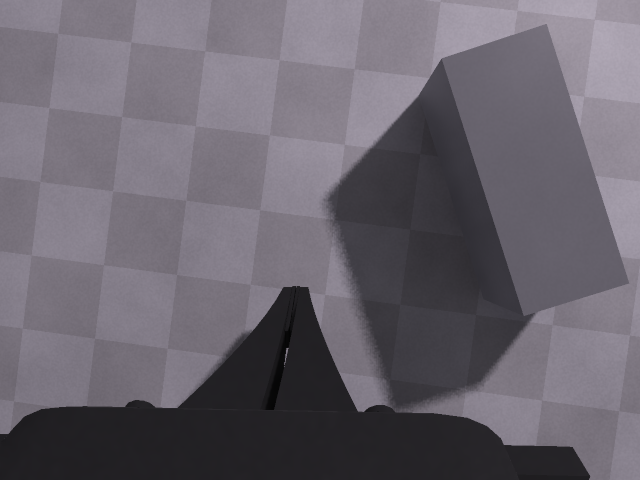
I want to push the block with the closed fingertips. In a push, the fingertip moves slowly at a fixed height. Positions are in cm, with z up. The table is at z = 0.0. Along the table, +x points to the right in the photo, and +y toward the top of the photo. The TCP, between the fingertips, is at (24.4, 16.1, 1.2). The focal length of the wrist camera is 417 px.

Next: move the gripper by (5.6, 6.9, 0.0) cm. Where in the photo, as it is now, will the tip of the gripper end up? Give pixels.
(492, 53)

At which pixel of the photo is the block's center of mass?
(511, 178)

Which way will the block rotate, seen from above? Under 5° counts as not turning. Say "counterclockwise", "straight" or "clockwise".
clockwise

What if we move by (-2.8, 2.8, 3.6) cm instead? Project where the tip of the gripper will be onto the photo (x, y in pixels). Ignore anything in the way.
(146, 179)

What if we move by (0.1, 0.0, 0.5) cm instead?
(299, 295)

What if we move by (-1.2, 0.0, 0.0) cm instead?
(255, 293)
